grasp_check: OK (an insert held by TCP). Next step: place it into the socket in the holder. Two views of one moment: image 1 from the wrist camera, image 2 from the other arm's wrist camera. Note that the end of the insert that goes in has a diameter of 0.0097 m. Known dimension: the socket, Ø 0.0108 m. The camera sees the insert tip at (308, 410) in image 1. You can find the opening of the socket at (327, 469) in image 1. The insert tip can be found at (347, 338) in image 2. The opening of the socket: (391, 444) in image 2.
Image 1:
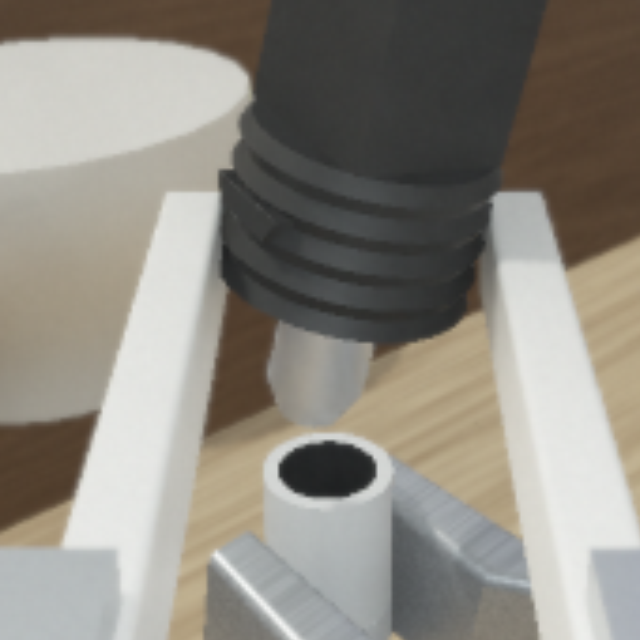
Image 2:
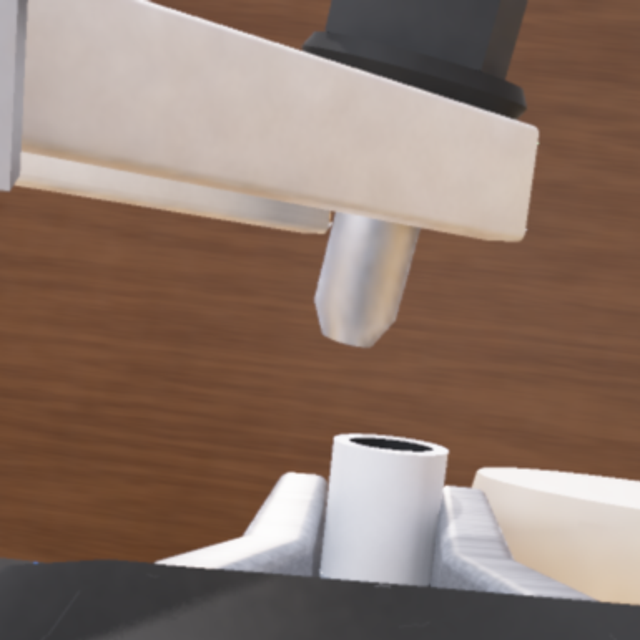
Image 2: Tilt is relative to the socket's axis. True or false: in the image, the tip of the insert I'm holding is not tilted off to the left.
False

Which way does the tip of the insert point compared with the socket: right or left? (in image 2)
Left

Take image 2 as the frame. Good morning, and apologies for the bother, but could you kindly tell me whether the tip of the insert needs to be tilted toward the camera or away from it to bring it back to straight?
Toward

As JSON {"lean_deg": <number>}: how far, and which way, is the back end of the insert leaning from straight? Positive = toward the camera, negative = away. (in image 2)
{"lean_deg": 9}

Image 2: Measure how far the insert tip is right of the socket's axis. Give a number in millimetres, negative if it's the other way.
-6.6

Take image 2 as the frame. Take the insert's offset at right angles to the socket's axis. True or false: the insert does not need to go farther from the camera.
False

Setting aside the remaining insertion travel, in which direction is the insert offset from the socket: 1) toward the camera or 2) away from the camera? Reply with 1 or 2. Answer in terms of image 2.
1
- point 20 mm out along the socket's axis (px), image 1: (326, 306)
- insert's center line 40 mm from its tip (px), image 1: (398, 35)
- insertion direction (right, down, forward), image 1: [0.00, 0.92, 0.39]
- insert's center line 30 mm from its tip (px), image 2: (417, 69)
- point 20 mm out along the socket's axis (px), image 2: (410, 279)
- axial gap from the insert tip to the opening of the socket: 12.3 mm
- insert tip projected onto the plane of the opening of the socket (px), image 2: (336, 442)
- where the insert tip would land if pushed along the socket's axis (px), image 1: (309, 512)
